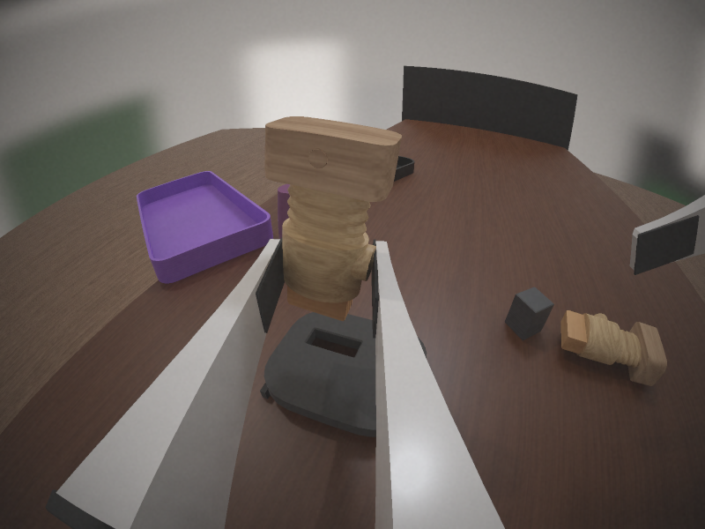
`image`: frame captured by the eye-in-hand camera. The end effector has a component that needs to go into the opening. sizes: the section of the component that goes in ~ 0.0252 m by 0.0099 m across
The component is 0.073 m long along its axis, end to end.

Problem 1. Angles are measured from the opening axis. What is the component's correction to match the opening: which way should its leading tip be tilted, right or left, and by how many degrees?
Right, 6 degrees
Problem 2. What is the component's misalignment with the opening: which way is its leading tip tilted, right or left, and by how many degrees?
Left, 6 degrees
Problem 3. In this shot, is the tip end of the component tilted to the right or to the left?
It's tilted to the left.
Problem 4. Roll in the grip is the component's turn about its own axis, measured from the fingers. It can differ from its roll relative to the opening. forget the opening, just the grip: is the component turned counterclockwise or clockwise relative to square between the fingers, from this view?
clockwise
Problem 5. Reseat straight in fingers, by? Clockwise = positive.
-15°
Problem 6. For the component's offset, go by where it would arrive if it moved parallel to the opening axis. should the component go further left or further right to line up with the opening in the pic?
further right
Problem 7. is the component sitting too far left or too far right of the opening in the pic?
too far left
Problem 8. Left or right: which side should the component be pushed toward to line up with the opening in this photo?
right
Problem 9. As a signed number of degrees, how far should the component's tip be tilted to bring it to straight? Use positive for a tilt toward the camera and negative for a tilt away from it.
+3°
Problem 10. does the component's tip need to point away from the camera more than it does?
no
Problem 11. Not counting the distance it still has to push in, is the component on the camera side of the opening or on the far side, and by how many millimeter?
On the camera side, 5 mm.
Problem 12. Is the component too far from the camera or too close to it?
Too close to the camera, by 5 mm.
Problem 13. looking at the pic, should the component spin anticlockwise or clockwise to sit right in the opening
clockwise
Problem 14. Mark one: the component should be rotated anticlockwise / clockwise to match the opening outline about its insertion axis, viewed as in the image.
clockwise
